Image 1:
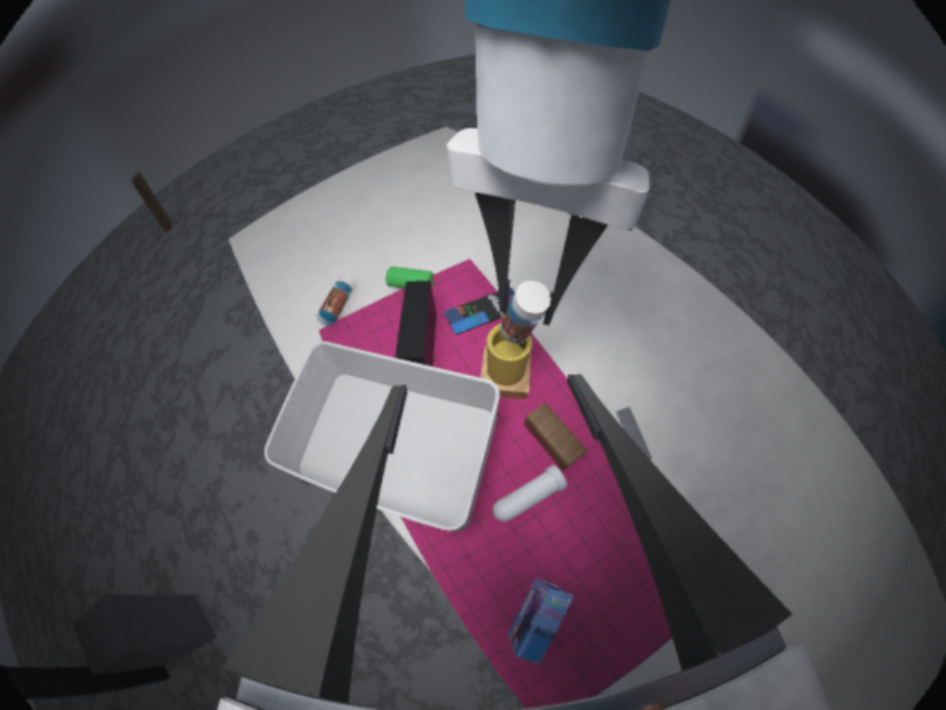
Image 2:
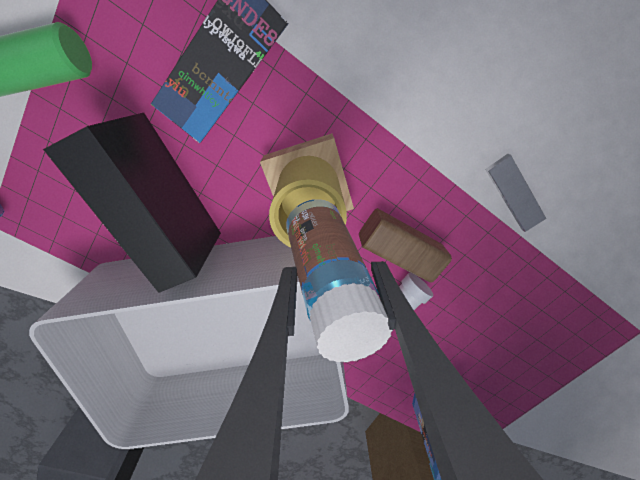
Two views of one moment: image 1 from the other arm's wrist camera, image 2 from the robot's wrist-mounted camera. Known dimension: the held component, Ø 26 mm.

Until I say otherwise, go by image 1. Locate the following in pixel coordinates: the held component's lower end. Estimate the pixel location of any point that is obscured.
[514, 330]
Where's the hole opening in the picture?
[509, 341]
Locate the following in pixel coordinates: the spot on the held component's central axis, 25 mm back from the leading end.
[520, 319]
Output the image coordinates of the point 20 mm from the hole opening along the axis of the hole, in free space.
[511, 328]
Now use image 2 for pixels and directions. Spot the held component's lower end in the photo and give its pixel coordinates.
[313, 221]
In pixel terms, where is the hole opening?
[308, 217]
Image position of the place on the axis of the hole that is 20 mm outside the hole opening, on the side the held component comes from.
[307, 234]
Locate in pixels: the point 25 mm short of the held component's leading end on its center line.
[324, 253]
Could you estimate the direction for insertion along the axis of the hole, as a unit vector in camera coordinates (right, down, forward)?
[-0.03, -0.45, 0.89]
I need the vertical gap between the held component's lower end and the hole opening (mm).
13.6 mm
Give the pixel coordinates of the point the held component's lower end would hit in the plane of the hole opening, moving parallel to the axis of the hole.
[312, 210]
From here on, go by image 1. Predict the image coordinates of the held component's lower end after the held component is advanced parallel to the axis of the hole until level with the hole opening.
[513, 338]
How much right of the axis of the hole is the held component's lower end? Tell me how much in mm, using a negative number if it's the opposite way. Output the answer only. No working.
3.3
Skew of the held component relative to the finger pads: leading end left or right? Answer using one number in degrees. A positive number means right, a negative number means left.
-10.1
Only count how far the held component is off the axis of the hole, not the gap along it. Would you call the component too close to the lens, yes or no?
No
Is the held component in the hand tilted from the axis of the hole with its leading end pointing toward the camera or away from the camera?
away
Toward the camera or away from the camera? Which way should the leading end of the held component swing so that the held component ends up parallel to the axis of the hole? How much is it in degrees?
toward, 12.7°
